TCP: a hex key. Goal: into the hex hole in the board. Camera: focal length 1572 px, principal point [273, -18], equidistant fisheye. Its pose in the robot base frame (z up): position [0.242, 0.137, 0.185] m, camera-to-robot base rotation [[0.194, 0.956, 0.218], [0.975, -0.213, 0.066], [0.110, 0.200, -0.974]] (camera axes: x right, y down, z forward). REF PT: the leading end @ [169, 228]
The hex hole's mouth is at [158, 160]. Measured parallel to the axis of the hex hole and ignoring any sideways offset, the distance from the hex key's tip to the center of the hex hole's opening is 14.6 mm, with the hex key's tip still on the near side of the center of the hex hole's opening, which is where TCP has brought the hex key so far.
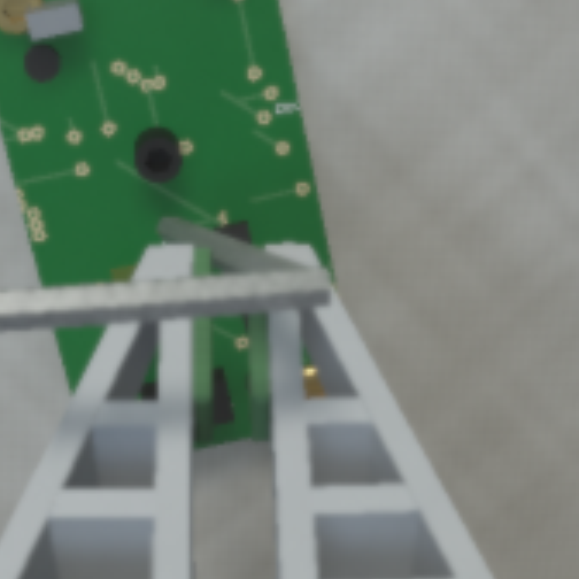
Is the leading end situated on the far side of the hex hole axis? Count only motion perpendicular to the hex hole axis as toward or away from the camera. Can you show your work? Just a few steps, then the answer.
Leading end at [169, 228], hex hole at [158, 160]
Gap along the axis ≈ 14.6 mm
Pushed straight in, it lands at [163, 185]
Its miss has a component of 25.0 px away from the camera
Scale that way ≈ 8.11 px/mm
Offset = 25.0 / 8.11 = 3.1 mm
So: Yes
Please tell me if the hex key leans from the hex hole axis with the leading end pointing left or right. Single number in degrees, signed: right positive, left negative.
-8
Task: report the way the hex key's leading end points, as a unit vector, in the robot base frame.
[0.26, -0.16, -0.95]
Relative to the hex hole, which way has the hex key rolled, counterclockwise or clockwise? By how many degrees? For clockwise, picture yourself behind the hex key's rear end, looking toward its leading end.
Hard to tell from this view: probably between 21 degrees clockwise and 12 degrees counterclockwise. A closer look or another angle would help.
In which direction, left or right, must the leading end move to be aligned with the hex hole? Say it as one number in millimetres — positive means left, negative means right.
0.2
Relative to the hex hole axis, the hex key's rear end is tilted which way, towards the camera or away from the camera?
Towards
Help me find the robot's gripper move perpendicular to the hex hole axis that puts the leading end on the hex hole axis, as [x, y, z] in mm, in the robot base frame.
[-3.1, 0.1, 0.0]
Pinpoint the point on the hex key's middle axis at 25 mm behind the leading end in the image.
[207, 245]
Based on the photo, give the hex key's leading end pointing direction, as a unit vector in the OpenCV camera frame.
[-0.21, 0.09, 0.97]
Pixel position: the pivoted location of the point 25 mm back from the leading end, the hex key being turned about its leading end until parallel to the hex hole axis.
[182, 322]
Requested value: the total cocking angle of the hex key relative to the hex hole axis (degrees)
18
